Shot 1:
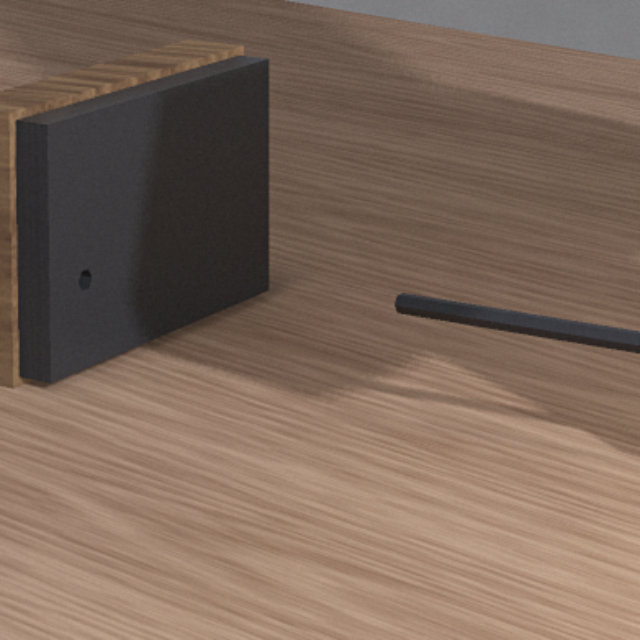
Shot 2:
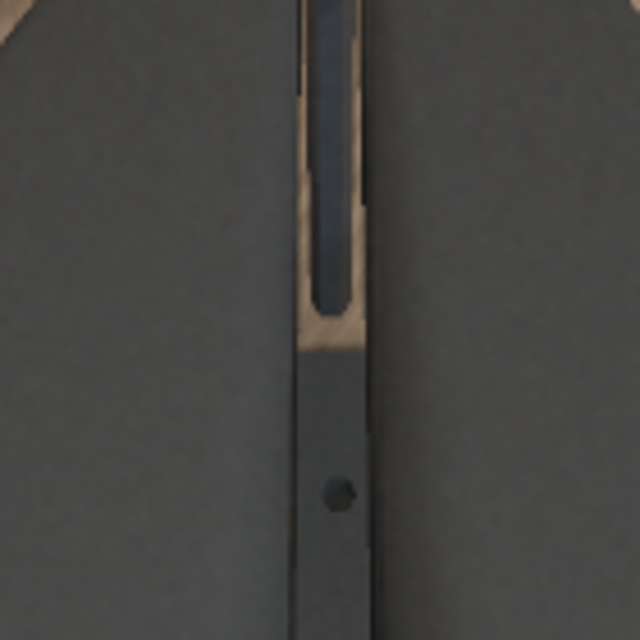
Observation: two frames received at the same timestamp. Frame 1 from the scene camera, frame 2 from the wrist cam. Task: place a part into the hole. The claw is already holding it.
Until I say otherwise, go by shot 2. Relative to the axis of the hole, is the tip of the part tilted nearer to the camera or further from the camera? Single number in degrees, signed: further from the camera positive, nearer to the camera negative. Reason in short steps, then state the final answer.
Tip at x=330, y=302
30 mm back along its center line: x=330, y=118
If it were straight, that would be at x=332, y=119
The difference has a component of 0.4 px further from the camera
At about 13.32 px/mm, that's 0.4 / 13.32 = 0.0 mm
Its tail end leans asin(0.0 / 30) = 0° that way
So: 0
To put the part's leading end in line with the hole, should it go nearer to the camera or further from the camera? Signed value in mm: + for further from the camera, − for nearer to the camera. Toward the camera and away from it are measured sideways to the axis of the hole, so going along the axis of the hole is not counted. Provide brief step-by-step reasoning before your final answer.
Shot 2: tip at x=330, y=302, hole at x=338, y=494
Shot 1: tip at x=399, y=302, hole at x=85, y=280
Let g be the gap along the axis, d the offset away from shot 2's camera, and s the offset to the right in shot 2
s ≈ -1.0 mm
In shot 2 it looks 14.0 mm out along the axis: 0.32 g + 0.95 d + 0.01 s = 14.0
In shot 1 it looks 47.3 mm out along the axis: 0.83 g + 0.15 d - 0.54 s = 47.3
Solving: g = 57.2 mm, d = -4.5 mm
So: 4.5
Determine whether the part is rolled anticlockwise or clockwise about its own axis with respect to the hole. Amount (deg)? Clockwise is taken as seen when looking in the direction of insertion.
Hard to tell from this view: probably between 6° clockwise and 26° anticlockwise. A closer look or another angle would help.
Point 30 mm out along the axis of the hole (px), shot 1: x=241, y=306
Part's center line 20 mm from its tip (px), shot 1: x=517, y=322
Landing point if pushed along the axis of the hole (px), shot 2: x=328, y=540
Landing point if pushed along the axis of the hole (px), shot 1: x=89, y=251
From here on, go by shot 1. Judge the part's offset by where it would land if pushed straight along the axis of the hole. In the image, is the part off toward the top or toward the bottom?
Top
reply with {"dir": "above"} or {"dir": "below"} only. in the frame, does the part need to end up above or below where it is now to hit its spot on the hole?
{"dir": "below"}
